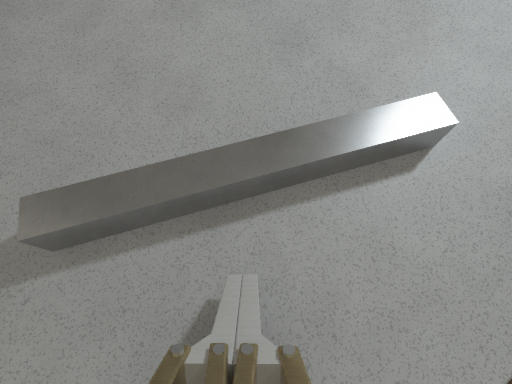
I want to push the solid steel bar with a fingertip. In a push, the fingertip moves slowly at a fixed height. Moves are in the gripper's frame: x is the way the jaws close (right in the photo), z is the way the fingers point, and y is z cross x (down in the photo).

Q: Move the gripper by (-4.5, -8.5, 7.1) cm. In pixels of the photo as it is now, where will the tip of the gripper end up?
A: (184, 125)

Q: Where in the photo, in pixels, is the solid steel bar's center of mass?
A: (251, 169)

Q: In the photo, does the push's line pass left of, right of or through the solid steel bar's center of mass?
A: Left of it

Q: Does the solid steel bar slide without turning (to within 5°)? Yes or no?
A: No

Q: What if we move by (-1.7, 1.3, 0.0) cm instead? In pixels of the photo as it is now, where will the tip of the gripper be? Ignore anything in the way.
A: (213, 306)
